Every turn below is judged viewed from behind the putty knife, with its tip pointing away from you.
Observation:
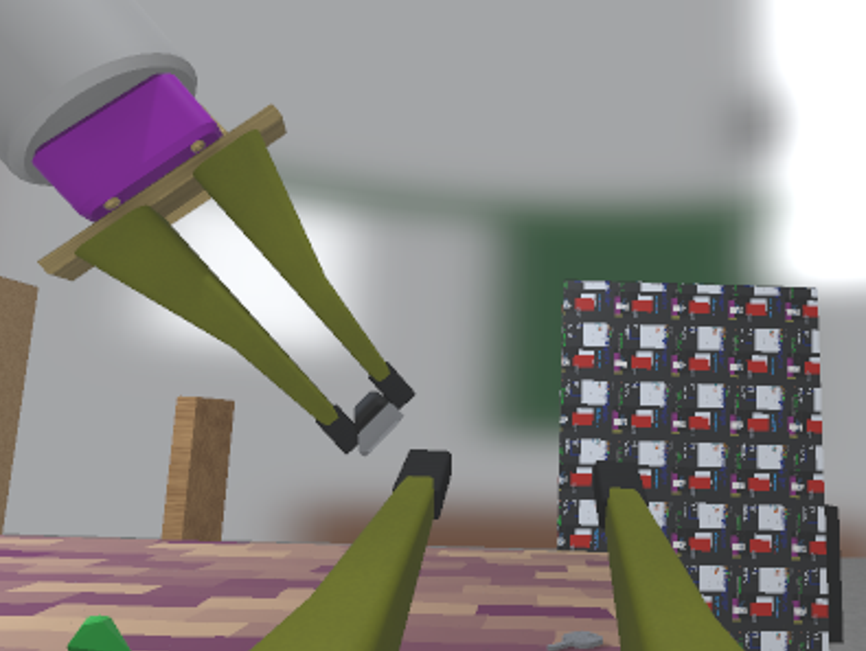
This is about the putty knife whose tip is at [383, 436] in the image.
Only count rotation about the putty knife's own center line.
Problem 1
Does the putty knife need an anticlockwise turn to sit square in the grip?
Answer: Yes
